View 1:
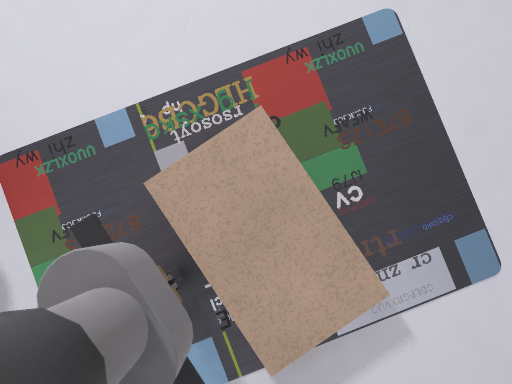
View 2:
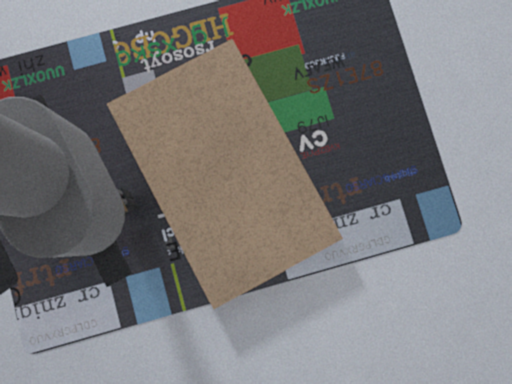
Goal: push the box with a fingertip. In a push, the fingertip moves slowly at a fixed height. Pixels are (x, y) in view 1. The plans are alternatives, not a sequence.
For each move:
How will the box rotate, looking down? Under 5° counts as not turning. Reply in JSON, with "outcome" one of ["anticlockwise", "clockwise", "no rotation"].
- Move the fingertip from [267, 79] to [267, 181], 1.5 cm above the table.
{"outcome": "anticlockwise"}
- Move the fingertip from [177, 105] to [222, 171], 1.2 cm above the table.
{"outcome": "no rotation"}
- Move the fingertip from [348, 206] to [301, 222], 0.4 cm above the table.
{"outcome": "no rotation"}
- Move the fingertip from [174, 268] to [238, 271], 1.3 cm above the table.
{"outcome": "anticlockwise"}
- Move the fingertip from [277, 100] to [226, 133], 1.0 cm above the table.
{"outcome": "anticlockwise"}
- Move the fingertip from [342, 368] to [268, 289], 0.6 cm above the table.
{"outcome": "clockwise"}
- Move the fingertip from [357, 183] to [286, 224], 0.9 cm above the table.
{"outcome": "no rotation"}
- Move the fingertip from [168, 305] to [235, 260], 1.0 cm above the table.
{"outcome": "no rotation"}
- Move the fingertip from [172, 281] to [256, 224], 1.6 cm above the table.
{"outcome": "clockwise"}
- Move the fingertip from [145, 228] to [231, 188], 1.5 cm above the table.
{"outcome": "clockwise"}
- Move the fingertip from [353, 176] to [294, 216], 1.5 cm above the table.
{"outcome": "no rotation"}
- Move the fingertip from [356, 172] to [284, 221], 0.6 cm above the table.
{"outcome": "no rotation"}
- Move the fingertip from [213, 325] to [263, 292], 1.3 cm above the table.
{"outcome": "anticlockwise"}
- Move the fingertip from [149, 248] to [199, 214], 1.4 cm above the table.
{"outcome": "clockwise"}
